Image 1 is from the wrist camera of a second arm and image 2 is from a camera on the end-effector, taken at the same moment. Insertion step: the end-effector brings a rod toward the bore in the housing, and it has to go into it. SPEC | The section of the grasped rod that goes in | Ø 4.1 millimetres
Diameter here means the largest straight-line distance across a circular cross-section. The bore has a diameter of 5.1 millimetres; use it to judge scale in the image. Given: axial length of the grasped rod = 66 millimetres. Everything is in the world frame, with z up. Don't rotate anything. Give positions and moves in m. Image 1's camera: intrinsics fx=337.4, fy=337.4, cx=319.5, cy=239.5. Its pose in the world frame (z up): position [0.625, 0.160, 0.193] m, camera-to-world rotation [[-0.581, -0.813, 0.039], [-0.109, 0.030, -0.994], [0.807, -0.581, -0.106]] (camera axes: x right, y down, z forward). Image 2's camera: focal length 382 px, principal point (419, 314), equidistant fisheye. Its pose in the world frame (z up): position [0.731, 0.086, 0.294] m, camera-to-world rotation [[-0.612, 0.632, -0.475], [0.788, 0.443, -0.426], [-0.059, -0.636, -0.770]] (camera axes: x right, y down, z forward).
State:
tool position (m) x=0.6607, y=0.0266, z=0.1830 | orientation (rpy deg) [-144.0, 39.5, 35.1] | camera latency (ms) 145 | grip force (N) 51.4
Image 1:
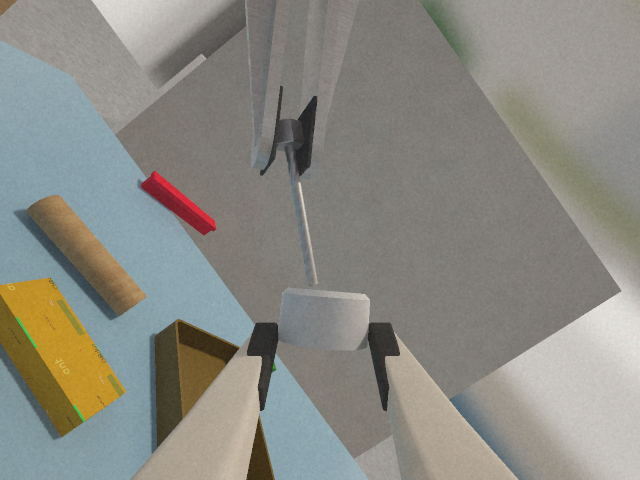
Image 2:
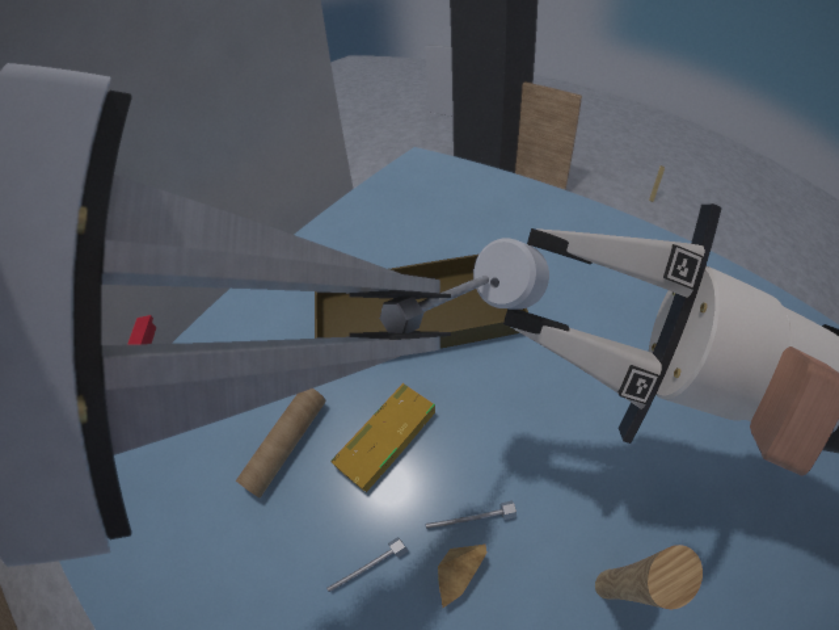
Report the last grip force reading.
51.4 N
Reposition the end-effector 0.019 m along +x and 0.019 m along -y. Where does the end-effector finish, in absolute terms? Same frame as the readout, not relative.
x=0.6797, y=0.0076, z=0.1830
